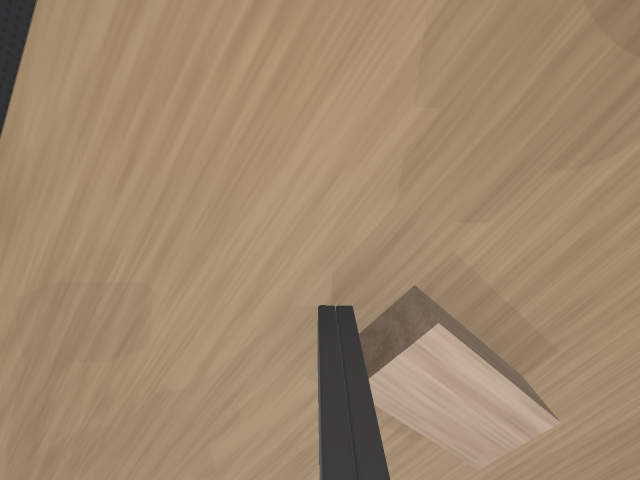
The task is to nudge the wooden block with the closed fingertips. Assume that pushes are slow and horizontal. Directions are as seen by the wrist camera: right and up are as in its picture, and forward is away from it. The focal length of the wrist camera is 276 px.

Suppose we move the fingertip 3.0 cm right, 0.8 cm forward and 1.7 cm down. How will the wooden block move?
It slides along with almost no turn.
